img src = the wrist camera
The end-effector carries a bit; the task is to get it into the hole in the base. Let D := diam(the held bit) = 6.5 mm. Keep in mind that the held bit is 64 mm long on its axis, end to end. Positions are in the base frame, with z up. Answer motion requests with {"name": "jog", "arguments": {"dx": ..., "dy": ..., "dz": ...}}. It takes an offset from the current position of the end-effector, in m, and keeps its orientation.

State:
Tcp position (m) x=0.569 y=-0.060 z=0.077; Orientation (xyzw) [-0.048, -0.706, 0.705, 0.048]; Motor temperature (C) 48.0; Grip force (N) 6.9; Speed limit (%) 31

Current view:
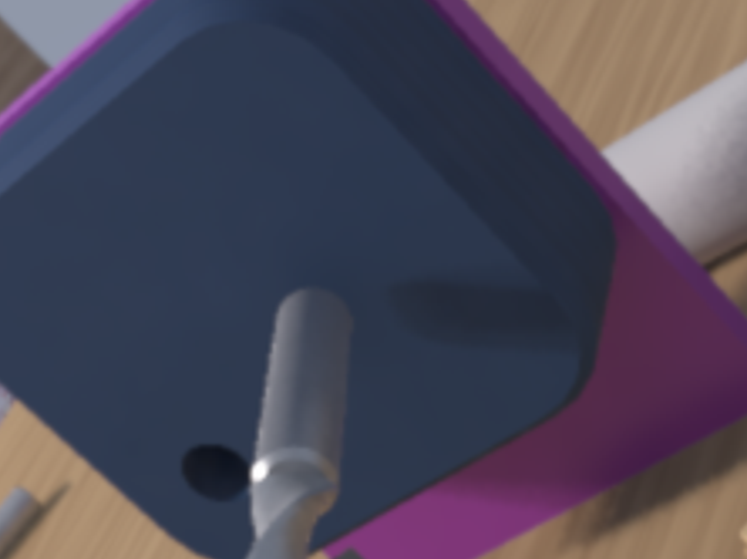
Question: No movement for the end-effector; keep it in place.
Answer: {"name": "jog", "arguments": {"dx": 0.000, "dy": 0.000, "dz": 0.000}}
